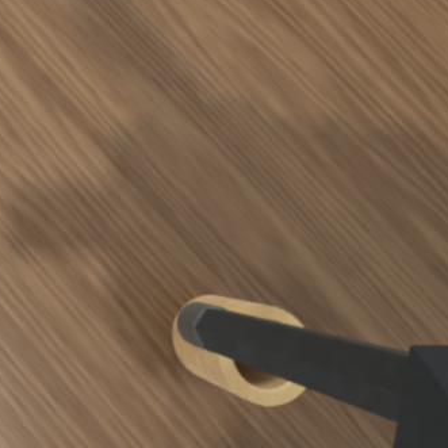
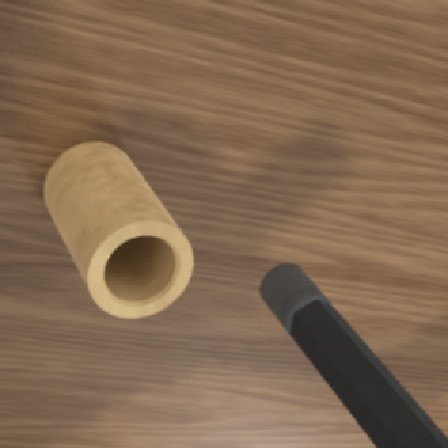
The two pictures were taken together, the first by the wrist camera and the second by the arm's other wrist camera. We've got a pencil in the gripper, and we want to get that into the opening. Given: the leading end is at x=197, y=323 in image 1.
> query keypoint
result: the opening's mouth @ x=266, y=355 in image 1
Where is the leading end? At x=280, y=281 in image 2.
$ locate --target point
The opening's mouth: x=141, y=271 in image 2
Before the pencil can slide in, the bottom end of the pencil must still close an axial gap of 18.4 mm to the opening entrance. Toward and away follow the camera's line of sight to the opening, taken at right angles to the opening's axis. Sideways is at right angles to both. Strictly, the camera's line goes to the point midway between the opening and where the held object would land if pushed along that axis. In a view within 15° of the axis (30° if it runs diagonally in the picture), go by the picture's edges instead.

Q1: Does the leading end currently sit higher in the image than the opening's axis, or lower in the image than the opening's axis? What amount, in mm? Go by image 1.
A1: 2.0 mm higher
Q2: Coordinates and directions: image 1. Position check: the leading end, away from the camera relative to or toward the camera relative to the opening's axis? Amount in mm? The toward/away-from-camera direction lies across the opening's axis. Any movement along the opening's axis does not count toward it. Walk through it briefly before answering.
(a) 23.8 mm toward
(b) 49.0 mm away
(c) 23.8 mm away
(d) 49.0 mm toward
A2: Image 1: leading end at x=197, y=323, opening at x=266, y=355
Image 2: leading end at x=280, y=281, opening at x=141, y=271
Let g be the gap along the axis, d the offset away from image 1's camera, and s the offset downward in image 1
s ≈ -2.0 mm
In image 1 it looks -15.6 mm out along the axis: 0.36 g + 0.93 d + 0.01 s = -15.6
In image 2 it looks 16.5 mm out along the axis: 0.58 g - 0.18 d - 0.8 s = 16.5
Solving: g = 18.3 mm, d = -23.8 mm
Answer: a
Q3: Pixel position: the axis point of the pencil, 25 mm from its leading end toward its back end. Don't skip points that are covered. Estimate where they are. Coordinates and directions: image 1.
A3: x=233, y=334
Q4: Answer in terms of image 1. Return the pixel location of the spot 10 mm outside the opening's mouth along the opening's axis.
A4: x=282, y=360
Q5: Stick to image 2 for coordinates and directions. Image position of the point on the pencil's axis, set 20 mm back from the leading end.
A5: x=324, y=336
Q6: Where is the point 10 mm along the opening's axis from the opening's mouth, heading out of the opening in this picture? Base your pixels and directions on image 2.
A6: x=155, y=295
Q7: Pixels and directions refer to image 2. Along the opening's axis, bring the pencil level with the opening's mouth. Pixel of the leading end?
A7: x=244, y=238
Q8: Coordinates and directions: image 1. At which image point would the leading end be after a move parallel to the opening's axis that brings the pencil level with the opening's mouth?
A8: x=174, y=316
